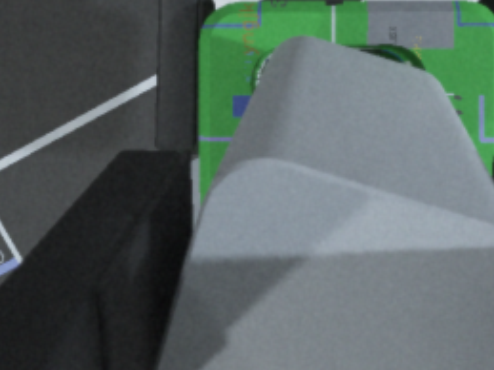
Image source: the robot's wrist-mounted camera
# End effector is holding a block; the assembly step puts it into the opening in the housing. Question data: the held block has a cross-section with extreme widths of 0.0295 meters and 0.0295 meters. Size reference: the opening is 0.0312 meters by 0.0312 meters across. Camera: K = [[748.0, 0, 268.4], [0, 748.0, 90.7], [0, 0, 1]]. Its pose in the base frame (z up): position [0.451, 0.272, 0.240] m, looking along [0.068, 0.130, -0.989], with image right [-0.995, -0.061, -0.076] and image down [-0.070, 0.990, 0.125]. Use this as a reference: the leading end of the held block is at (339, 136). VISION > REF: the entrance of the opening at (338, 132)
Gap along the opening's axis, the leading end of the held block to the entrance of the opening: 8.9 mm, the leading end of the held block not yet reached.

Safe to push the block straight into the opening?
Not yet. Tilt the block's tail end 2° right and 13° up in the image, pivoting on its tip. Roll it 17° counterclockwise, as seen from its tail end. Then slide it straight in.
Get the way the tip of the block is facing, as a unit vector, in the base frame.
[-0.01, -0.12, -0.99]
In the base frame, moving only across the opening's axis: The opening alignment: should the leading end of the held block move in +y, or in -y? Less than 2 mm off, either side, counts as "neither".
neither
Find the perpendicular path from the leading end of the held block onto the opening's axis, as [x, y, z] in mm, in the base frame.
[-0.1, 0.1, 0.0]
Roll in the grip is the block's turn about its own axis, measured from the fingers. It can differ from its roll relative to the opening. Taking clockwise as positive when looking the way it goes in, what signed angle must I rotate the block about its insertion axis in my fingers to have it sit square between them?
-17°
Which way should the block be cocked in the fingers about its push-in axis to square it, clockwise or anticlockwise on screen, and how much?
anticlockwise, 17°
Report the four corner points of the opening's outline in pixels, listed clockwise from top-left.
(250, 44), (427, 44), (427, 221), (250, 219)
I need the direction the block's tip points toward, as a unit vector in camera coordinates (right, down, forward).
[0.09, -0.24, 0.97]
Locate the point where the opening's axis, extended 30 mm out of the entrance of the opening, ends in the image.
(345, 150)
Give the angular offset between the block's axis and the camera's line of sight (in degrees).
17°
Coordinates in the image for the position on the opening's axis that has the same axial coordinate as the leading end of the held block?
(340, 137)
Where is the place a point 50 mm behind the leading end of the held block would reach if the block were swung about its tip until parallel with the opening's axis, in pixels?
(356, 179)
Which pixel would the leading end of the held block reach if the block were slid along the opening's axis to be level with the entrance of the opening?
(337, 132)
